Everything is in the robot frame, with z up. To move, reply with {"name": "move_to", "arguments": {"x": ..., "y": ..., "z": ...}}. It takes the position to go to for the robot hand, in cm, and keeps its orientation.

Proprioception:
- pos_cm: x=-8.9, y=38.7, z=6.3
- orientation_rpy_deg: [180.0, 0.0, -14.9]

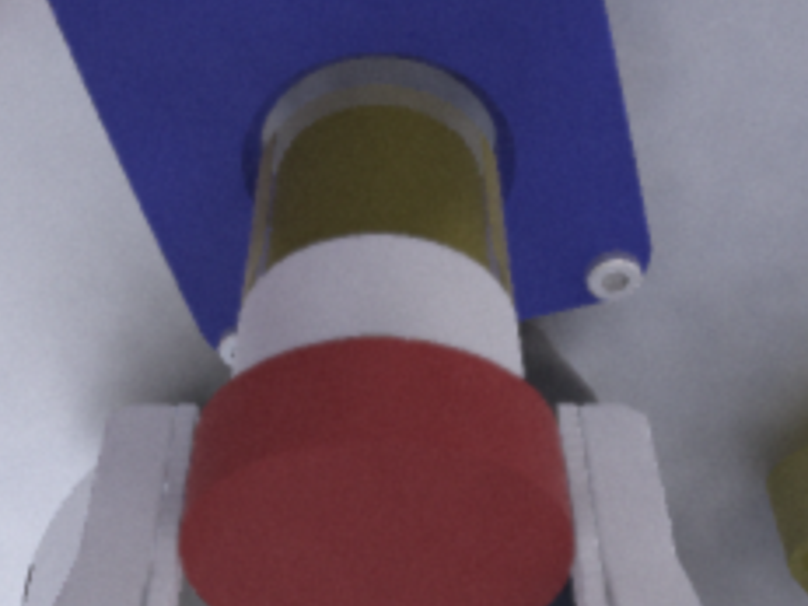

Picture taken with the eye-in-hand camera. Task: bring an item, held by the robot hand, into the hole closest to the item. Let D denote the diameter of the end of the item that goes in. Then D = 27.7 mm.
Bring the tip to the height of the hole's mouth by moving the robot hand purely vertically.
{"name": "move_to", "arguments": {"x": -8.9, "y": 38.7, "z": 6.1}}
